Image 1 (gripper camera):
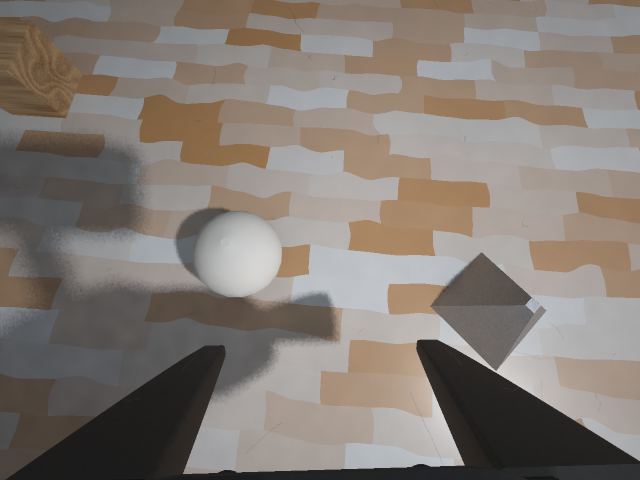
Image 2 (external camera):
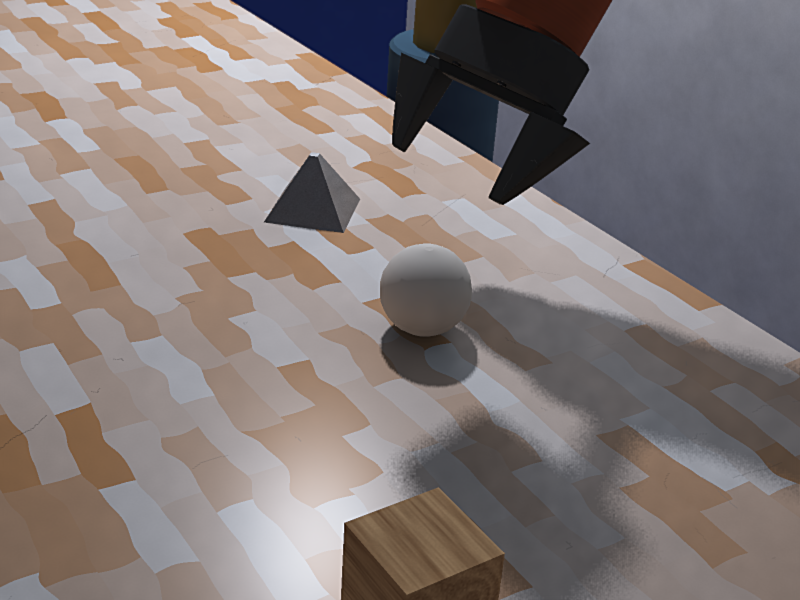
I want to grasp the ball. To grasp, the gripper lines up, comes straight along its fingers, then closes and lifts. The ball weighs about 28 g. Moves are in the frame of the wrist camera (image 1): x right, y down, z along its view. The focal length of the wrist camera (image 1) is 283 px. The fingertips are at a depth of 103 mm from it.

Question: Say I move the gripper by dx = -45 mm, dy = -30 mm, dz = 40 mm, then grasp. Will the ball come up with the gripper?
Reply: Yes

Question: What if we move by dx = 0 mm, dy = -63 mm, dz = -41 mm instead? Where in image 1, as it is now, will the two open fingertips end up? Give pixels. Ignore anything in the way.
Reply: [162, 135] and [480, 128]
